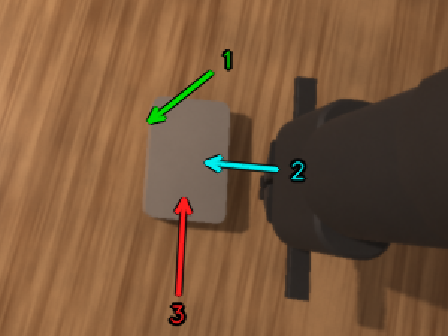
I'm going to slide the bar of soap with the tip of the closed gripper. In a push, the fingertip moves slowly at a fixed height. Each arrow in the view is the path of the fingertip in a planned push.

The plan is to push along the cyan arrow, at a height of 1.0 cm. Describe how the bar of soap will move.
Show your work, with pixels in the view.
The push goes from (276, 169) to (207, 162).
In the view, it goes mostly left.
The center of mass is at (185, 159).
The push's line passes through the center of mass.
Pushing left, through the center of mass, slides it with almost no turn.
Answer: It slides along with almost no turn.
